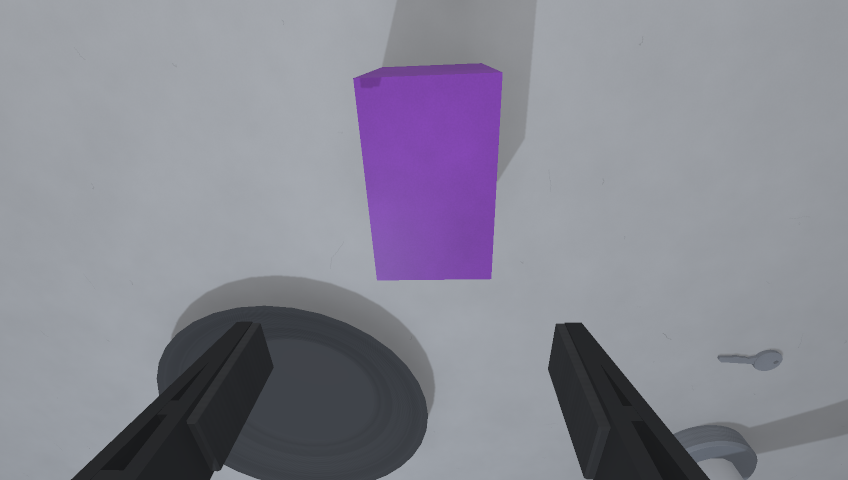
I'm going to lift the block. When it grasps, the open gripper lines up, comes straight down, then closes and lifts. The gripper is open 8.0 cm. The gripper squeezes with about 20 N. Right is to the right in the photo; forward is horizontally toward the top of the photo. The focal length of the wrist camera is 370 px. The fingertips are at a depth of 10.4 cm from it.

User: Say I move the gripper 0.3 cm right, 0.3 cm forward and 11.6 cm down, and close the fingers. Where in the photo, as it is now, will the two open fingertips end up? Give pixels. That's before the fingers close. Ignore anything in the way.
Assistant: (356, 192) and (501, 190)

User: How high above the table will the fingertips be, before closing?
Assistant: 5.9 cm

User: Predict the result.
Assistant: It's held firmly, and lifts cleanly.

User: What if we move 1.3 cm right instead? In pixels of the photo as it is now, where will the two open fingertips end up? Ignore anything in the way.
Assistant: (313, 346) and (599, 347)

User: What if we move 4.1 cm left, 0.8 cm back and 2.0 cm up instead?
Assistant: (85, 422) and (399, 427)

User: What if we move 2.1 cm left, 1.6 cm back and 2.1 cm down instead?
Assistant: (242, 334) and (465, 335)

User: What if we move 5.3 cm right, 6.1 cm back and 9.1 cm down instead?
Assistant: (443, 314) and (584, 314)

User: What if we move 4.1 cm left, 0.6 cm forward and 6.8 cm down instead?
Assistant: (237, 223) and (416, 221)

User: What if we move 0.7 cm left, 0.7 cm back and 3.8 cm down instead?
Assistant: (294, 286) and (502, 285)
